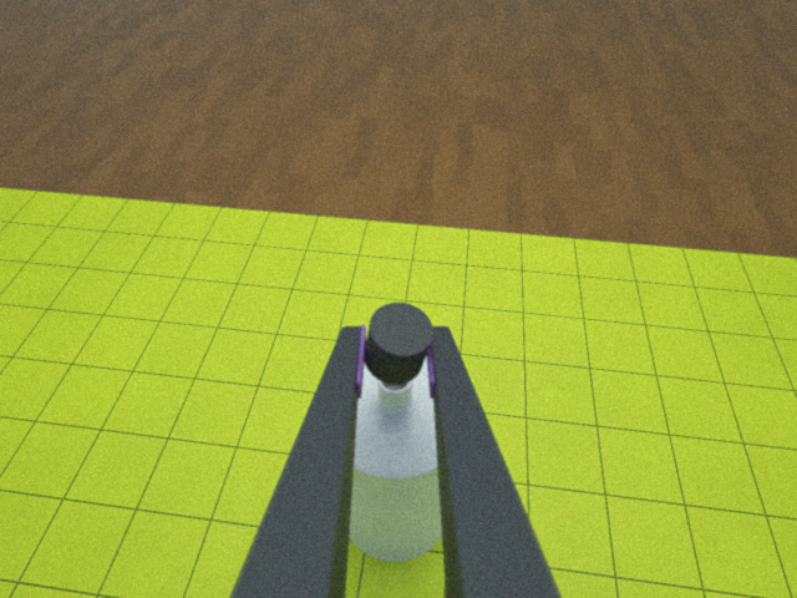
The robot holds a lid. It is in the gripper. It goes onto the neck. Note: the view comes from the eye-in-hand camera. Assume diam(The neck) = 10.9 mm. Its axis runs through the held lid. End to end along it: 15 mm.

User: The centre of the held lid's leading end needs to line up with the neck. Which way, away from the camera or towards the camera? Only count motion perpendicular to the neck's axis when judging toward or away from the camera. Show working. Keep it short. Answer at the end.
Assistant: Lower end at x=393, y=358, neck at x=395, y=378
Gap along the axis ≈ 20.0 mm
Pushed straight on, it lands at x=393, y=397
Its miss has a component of 19.6 px towards the camera
Scale that way ≈ 2.84 px/mm
Offset = 19.6 / 2.84 = 6.9 mm
Final answer: away

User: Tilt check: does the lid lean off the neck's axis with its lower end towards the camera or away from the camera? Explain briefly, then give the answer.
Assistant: If it were straight, the lid would be seen about 35° from end-on
It's seen about 33° from end-on
Its top leans 35 - 33 = 2° towards the camera, so its lower end points away from the camera
Final answer: away
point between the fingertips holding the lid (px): x=395, y=331
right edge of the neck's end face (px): x=412, y=378
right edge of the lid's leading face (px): x=423, y=360
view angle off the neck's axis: 33°
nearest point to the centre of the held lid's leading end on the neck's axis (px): x=395, y=338
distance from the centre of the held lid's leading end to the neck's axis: 6.9 mm
